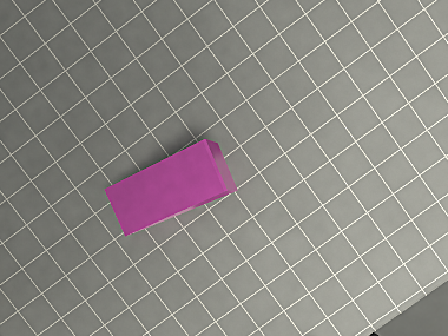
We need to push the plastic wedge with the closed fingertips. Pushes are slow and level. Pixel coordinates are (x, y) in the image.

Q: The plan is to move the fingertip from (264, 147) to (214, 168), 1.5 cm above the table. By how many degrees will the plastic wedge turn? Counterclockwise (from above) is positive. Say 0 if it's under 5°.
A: 0

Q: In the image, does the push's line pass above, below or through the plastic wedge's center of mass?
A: Through it

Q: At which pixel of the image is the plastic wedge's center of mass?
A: (181, 183)
